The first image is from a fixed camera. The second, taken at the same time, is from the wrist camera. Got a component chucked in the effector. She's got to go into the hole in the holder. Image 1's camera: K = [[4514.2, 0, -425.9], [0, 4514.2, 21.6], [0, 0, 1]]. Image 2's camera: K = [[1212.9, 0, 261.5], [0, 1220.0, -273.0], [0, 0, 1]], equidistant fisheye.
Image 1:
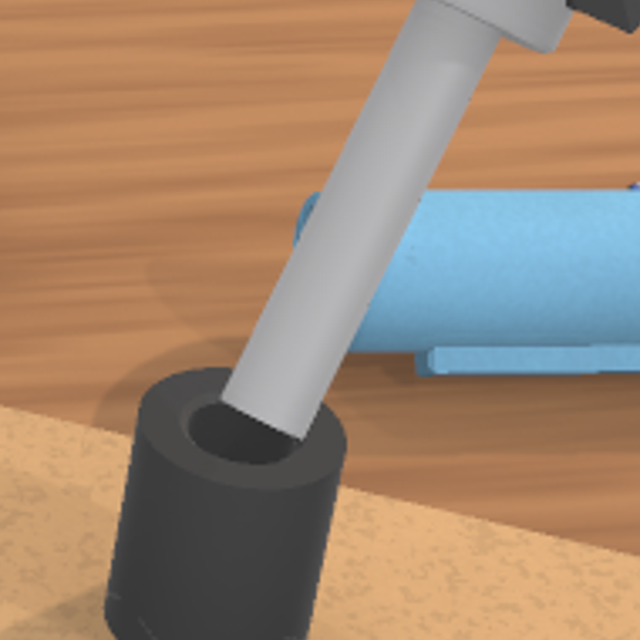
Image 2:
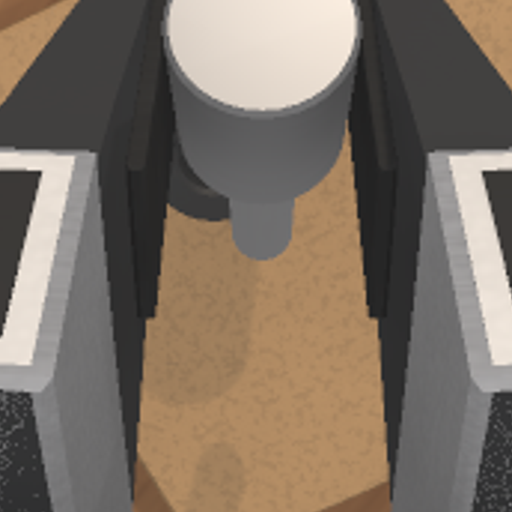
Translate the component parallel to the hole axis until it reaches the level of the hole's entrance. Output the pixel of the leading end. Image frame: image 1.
x=246, y=496
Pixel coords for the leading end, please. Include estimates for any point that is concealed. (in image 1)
x=261, y=418
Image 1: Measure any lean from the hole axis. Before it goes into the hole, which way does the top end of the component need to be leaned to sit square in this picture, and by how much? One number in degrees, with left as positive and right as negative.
15°
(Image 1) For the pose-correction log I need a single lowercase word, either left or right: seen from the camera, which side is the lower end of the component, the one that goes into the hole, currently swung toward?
left
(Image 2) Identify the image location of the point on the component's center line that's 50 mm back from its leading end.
x=261, y=76
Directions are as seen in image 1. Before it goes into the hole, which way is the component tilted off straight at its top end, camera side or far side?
Far side
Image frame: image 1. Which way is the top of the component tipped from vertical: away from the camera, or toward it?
away
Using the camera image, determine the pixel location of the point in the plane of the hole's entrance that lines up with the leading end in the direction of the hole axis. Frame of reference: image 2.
x=260, y=214
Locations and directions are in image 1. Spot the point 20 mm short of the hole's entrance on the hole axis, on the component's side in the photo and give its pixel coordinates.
x=280, y=231
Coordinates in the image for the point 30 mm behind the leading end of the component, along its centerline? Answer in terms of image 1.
x=422, y=92
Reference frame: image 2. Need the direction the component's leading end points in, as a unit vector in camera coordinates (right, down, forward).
[0.00, 0.64, 0.77]
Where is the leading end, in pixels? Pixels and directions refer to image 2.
x=261, y=232
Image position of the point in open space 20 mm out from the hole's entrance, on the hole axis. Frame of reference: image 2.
x=210, y=198
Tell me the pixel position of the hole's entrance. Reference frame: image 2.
x=213, y=156
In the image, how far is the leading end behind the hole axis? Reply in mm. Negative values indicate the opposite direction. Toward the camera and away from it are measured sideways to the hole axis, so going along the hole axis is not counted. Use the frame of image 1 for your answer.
-10.0
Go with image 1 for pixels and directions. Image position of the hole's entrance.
x=242, y=427
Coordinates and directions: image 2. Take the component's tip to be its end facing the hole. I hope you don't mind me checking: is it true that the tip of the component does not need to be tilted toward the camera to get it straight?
No
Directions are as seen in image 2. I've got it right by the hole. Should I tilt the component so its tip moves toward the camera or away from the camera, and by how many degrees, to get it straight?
Tip toward the camera, 34°
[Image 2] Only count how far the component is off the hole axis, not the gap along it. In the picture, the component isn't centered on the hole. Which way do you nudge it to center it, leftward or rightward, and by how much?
Leftward, 6.1 mm
